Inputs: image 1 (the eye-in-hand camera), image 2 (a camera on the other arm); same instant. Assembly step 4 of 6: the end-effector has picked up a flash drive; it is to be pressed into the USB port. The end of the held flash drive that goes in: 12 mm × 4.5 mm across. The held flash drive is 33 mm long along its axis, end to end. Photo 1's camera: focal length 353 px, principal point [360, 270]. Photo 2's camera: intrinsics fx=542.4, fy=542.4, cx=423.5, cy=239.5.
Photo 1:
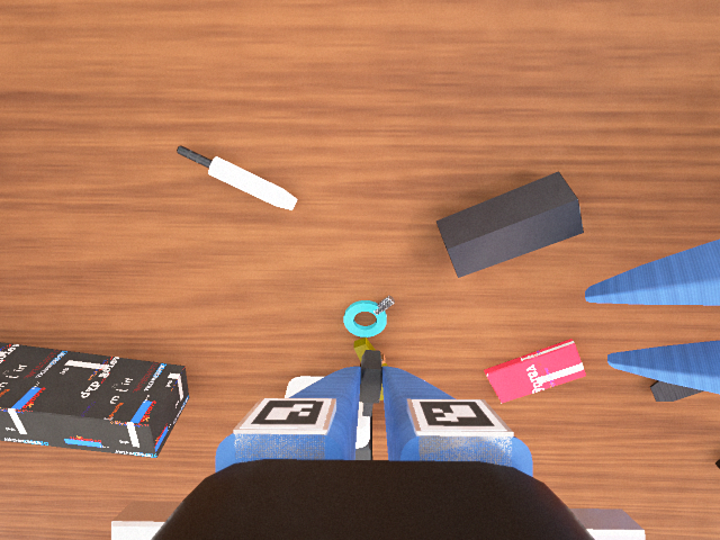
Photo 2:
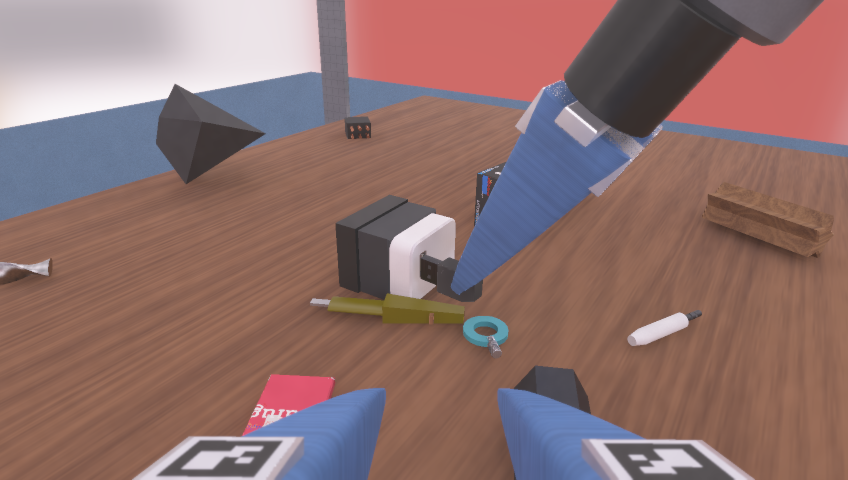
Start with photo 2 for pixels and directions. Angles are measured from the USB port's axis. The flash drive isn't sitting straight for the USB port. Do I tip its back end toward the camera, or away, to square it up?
Away
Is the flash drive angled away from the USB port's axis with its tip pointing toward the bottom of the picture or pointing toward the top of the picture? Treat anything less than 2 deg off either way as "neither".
Up
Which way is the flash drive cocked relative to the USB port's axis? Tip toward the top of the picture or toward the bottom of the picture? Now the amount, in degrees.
Up, 3 deg
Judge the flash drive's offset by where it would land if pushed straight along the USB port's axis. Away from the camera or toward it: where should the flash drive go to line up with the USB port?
Away from it
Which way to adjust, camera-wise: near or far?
Far.
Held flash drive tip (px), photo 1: [367, 406]
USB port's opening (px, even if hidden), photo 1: [348, 406]
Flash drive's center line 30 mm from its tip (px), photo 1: [372, 363]
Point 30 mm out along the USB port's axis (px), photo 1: [346, 365]
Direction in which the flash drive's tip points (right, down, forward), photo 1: [-0.07, 0.86, 0.50]
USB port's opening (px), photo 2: [422, 264]
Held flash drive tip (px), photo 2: [422, 266]
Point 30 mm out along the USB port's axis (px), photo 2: [474, 280]
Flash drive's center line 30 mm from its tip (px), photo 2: [473, 286]
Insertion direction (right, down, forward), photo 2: [-0.85, -0.25, 0.47]
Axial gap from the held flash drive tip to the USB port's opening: 6.1 mm
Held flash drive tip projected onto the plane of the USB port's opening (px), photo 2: [412, 263]
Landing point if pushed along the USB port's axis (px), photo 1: [367, 414]
